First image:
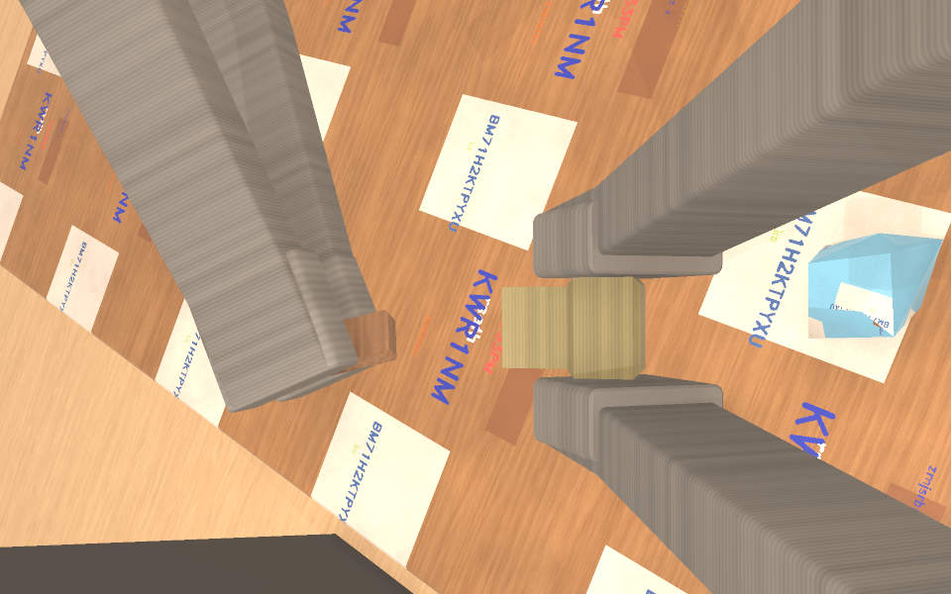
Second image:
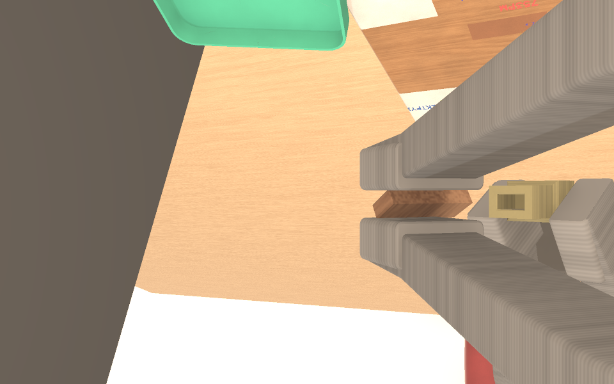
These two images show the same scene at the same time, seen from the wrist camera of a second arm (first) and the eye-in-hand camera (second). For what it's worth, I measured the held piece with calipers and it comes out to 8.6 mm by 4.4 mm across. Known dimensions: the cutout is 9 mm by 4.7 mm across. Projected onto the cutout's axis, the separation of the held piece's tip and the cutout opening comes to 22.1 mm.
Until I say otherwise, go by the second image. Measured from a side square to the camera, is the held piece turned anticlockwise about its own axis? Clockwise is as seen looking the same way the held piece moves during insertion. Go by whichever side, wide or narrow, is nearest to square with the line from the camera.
Yes
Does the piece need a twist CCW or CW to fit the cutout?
It needs a 29° twist CW.
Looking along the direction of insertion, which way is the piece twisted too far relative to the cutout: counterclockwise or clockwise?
counterclockwise
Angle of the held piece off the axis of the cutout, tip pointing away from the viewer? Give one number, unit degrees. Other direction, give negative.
-14
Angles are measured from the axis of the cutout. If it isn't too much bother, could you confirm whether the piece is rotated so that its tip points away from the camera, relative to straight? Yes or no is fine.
No
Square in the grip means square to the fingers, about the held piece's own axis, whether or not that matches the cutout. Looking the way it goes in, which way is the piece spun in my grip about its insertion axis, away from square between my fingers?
Counterclockwise
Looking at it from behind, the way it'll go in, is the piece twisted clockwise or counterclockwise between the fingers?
counterclockwise
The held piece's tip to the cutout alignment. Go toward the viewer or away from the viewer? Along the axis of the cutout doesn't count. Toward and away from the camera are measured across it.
Toward
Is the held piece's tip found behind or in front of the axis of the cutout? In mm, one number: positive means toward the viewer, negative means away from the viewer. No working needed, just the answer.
-1.5
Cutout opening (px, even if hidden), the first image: [508, 326]
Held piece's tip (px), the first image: [392, 334]
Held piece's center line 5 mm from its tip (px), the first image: [368, 340]
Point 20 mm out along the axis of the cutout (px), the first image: [403, 326]
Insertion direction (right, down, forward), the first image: [0.97, 0.00, -0.25]
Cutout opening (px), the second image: [509, 201]
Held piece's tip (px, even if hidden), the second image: [461, 203]
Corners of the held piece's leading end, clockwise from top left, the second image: [451, 204], [468, 191], [472, 202], [455, 215]
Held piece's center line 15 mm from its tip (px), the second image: [417, 203]
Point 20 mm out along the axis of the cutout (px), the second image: [470, 203]
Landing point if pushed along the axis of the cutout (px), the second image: [505, 201]
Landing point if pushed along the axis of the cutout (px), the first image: [508, 334]
